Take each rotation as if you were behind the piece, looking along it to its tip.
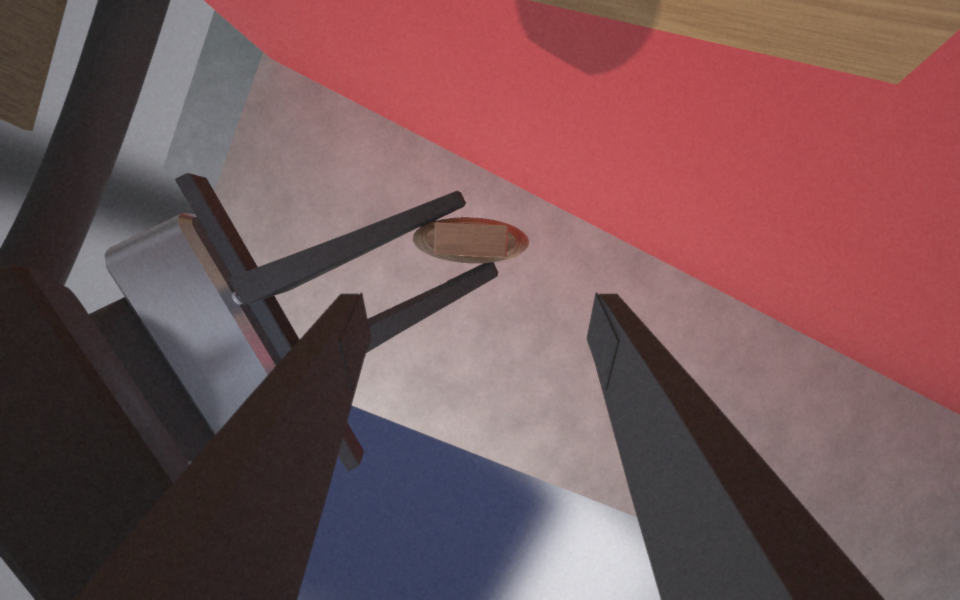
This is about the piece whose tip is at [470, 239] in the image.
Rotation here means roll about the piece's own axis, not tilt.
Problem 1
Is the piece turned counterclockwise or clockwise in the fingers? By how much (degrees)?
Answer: Counterclockwise, 28°
